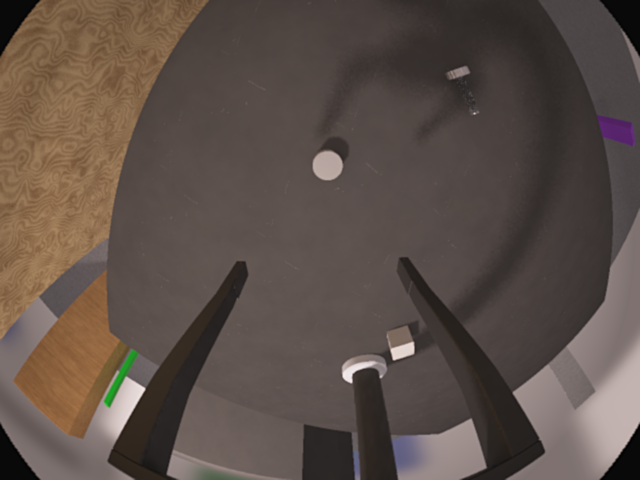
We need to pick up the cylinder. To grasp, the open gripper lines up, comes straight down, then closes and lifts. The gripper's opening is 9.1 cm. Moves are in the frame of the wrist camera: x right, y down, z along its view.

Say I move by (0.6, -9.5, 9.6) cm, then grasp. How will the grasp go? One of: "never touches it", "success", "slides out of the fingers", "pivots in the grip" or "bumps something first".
success

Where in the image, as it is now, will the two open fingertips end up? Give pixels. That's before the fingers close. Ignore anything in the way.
(283, 165) and (370, 163)
